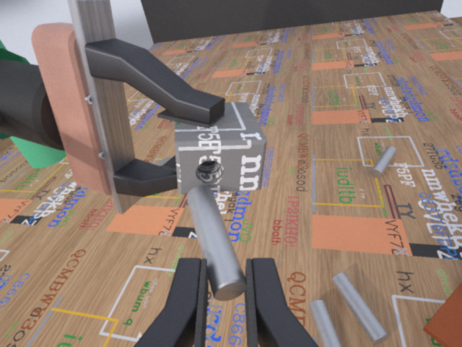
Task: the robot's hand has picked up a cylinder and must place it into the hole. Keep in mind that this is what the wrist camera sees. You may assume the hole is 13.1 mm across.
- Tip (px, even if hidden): [199, 195]
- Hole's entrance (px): [210, 172]
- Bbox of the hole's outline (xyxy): [195, 160, 224, 184]
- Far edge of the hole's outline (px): [211, 184]
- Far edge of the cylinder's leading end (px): [200, 203]
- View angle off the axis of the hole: 33°
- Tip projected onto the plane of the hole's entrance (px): [199, 192]
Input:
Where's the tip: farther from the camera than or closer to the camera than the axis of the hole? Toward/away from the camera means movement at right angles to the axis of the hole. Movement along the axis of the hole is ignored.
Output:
Farther
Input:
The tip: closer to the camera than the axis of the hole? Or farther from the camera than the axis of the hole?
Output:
Farther
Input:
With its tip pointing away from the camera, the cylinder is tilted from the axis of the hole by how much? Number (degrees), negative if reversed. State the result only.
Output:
-6
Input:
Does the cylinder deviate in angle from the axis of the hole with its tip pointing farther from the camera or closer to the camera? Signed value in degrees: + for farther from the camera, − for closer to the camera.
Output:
-6
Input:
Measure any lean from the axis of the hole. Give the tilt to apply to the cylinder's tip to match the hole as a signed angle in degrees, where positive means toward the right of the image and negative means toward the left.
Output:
+9°
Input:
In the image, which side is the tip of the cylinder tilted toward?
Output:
Left
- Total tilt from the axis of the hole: 10°
